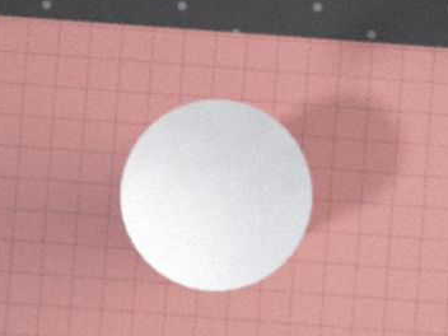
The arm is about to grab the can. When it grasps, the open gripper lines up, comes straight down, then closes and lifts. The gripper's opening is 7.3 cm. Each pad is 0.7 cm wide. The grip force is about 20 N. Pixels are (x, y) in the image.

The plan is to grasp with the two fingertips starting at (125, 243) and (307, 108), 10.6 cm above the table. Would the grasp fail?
No
